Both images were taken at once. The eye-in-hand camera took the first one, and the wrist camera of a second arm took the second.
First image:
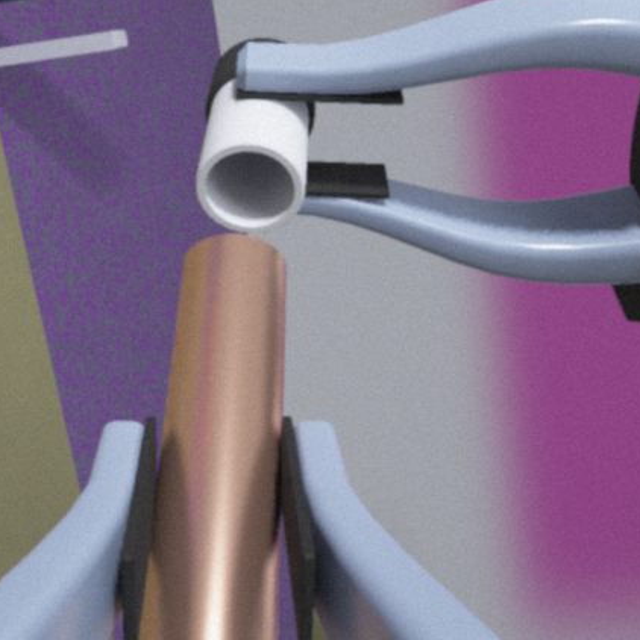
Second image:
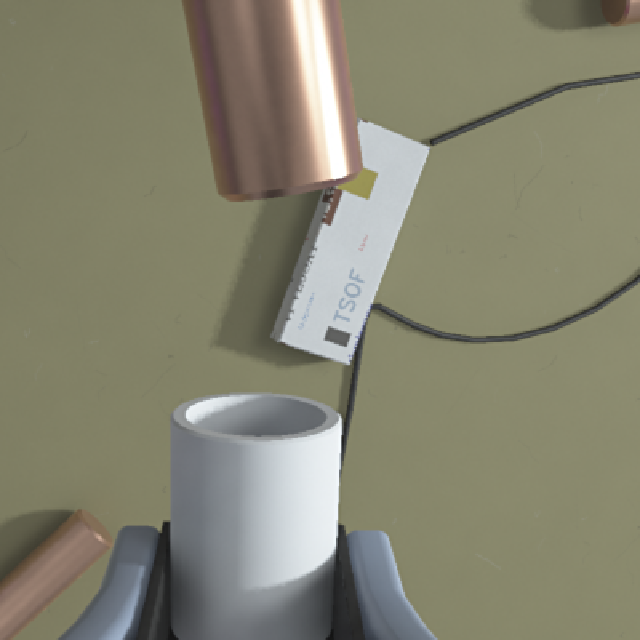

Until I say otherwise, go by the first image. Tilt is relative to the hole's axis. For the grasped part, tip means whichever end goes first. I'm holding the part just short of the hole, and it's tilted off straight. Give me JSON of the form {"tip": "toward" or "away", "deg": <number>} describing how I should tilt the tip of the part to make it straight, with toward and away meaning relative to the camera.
{"tip": "away", "deg": 11}
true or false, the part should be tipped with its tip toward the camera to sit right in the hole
false
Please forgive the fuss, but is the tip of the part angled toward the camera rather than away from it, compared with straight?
Yes
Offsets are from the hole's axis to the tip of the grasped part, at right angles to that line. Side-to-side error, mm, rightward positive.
-1 mm
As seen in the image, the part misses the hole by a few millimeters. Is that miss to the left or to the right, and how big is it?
To the left, 1 mm
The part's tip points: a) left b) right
a
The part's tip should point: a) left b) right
b
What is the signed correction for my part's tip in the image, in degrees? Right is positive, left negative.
3°
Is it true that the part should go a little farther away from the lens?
Yes
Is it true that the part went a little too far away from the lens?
No
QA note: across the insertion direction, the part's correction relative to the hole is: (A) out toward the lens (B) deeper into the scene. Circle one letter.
B
